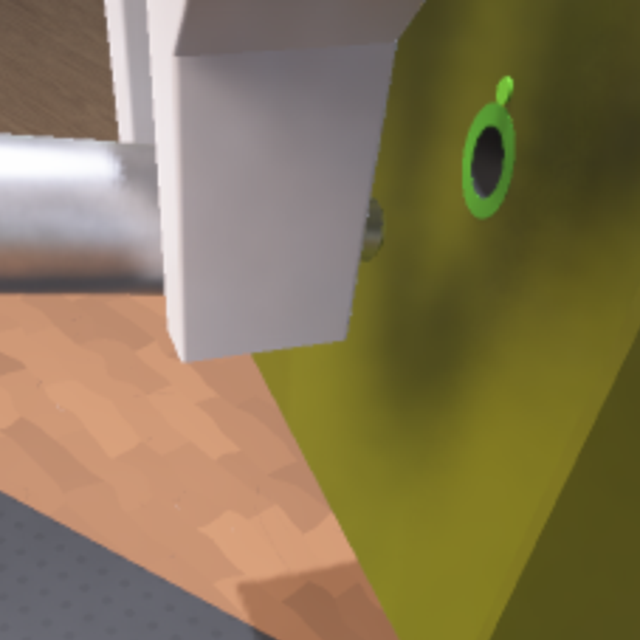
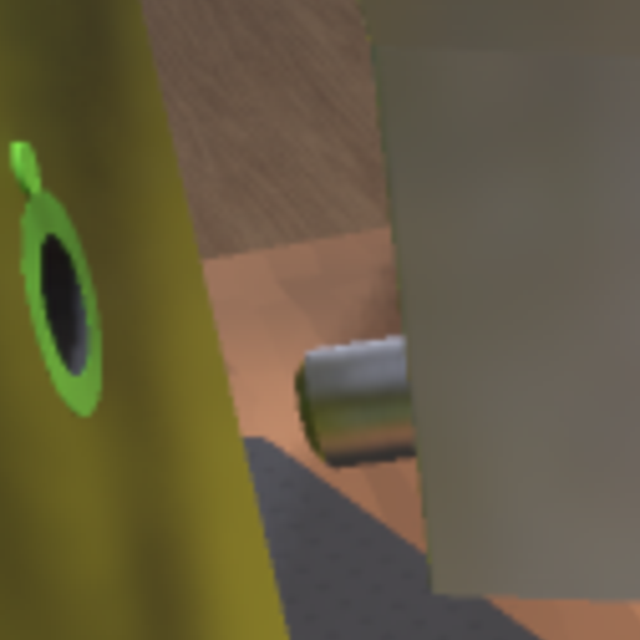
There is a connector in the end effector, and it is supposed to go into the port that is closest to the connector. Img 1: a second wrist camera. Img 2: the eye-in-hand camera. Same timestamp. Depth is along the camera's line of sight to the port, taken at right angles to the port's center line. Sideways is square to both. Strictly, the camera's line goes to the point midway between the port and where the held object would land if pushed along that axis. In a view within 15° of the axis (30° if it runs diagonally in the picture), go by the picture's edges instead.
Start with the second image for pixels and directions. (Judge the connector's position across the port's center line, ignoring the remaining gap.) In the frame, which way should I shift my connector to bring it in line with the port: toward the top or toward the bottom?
top
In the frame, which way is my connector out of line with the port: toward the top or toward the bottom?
bottom
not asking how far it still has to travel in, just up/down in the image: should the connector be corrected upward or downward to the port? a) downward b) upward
b
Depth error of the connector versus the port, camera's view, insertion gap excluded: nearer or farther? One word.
farther
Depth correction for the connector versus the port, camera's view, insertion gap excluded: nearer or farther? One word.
nearer
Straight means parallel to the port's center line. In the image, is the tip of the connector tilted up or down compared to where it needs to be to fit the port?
down
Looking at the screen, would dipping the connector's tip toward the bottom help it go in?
No
